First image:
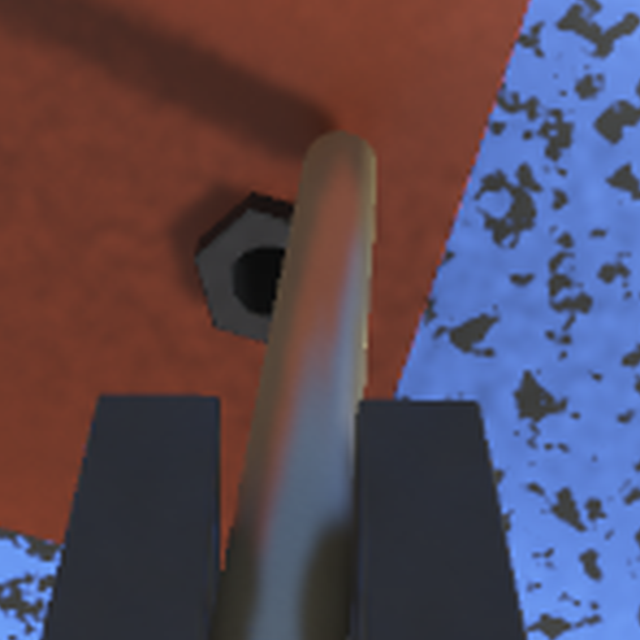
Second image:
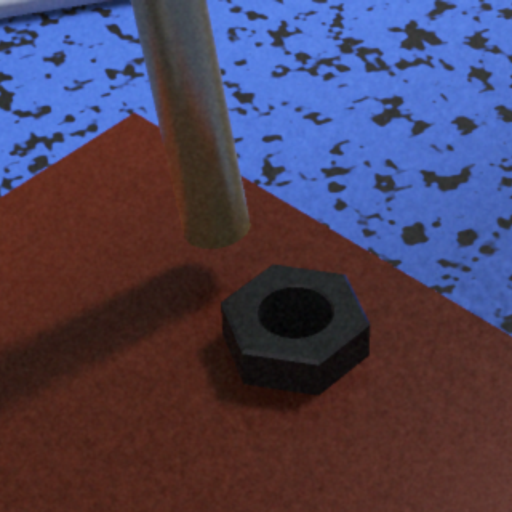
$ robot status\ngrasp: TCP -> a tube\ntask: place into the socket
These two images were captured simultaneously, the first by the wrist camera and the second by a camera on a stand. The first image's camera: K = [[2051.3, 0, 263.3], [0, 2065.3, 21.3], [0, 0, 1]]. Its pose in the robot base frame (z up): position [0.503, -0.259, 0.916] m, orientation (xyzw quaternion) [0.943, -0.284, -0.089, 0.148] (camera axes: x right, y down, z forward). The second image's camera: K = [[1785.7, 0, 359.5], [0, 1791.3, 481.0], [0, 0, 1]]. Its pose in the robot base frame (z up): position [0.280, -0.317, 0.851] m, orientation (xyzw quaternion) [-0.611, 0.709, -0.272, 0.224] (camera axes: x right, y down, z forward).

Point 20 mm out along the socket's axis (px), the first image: (253, 369)
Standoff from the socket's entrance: 0.8 mm
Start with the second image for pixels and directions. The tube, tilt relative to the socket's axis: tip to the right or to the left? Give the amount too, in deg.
7° right
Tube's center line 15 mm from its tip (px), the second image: (194, 122)
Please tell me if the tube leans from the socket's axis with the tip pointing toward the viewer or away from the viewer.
Toward
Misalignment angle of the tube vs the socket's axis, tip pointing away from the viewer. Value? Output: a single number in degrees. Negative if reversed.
-5
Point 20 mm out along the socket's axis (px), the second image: (292, 174)
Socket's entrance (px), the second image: (295, 310)
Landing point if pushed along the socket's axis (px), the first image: (340, 164)
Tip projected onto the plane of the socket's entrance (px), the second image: (217, 233)
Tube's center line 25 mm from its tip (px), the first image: (331, 232)
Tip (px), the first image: (340, 167)
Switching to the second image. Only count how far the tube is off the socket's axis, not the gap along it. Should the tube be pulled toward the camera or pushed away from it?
pulled
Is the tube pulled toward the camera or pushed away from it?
pushed
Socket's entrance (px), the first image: (268, 282)
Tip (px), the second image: (216, 228)
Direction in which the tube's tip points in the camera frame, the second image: [0.12, 0.71, 0.69]
